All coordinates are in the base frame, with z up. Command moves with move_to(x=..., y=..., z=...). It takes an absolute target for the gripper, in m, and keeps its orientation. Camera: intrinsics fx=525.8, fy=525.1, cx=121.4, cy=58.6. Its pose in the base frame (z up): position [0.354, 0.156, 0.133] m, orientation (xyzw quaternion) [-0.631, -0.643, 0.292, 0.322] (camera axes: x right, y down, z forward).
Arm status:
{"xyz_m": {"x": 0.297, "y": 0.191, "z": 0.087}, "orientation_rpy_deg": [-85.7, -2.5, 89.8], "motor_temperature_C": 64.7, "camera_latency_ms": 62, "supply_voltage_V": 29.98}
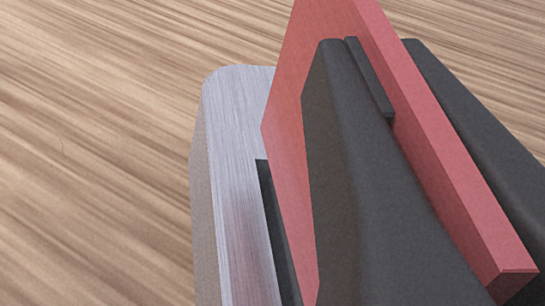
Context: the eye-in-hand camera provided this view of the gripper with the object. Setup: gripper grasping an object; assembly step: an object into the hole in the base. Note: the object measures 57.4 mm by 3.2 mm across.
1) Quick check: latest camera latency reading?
62 ms

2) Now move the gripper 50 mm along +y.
move_to(x=0.297, y=0.241, z=0.087)

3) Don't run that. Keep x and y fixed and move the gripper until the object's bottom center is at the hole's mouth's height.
move_to(x=0.297, y=0.191, z=0.078)
